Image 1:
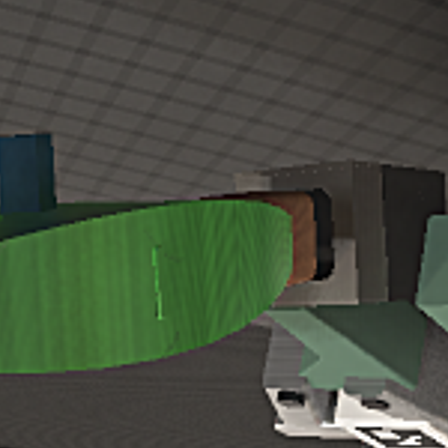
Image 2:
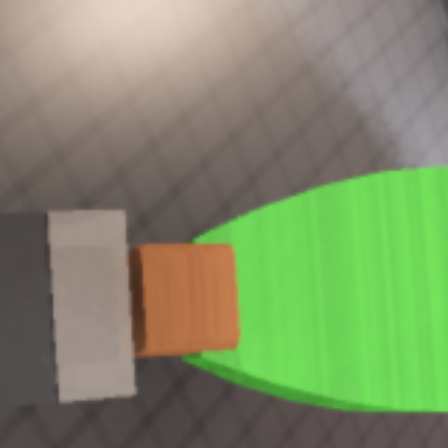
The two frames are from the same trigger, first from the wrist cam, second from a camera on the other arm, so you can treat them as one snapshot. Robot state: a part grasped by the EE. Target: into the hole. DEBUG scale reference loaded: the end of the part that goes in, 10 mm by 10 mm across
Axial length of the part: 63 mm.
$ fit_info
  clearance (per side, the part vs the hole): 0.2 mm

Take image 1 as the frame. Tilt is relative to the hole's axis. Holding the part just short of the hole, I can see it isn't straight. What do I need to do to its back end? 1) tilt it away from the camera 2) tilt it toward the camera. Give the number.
1
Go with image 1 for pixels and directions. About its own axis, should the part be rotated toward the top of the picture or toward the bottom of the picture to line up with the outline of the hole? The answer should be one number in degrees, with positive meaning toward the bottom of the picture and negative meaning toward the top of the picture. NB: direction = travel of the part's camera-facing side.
-4.3
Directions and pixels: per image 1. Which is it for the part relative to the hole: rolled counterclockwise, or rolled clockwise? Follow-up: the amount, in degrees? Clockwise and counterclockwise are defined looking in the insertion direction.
Clockwise, 4.3°
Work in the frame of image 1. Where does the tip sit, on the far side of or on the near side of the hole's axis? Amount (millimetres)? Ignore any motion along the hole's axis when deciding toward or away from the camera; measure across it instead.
0.0 mm
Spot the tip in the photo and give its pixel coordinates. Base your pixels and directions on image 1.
(278, 235)
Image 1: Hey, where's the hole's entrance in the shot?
(294, 236)
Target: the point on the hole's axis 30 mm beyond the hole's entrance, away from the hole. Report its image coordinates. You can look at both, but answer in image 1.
(117, 234)
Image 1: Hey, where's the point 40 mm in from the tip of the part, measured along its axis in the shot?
(24, 282)
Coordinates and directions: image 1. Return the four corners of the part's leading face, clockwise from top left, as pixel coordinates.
(240, 193), (313, 192), (316, 279), (244, 276)
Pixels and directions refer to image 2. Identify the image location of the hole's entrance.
(95, 304)
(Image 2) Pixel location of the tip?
(128, 302)
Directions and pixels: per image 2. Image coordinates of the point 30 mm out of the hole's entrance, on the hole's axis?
(362, 289)
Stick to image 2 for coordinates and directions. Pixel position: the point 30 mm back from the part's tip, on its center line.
(404, 294)
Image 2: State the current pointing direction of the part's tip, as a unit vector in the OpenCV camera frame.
[-0.93, 0.04, -0.36]
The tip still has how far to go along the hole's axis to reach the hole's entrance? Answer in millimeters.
3.3 mm
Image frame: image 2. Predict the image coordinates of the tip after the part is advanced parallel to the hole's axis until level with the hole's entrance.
(95, 304)
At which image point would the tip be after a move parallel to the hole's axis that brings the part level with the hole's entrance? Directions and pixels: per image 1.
(294, 235)
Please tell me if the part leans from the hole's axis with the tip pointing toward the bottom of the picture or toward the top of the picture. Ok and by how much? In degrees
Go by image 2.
Up, 1.4°
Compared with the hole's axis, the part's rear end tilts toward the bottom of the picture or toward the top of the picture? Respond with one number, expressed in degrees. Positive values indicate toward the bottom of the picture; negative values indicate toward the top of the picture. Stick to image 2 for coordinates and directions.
1.4
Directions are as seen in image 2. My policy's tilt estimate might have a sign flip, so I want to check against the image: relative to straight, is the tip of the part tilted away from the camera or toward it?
The tip is tilted away from the camera.
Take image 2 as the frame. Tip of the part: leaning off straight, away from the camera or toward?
Away
